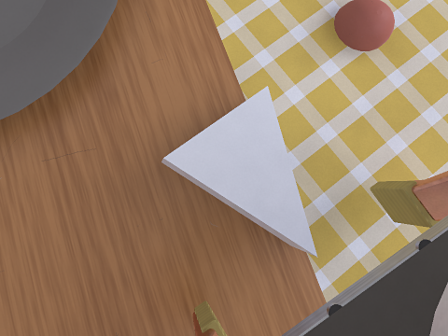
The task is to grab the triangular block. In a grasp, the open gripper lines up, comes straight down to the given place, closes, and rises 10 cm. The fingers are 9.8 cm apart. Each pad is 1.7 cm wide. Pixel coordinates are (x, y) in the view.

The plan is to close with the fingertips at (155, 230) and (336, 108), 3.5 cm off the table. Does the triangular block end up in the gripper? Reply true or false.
false
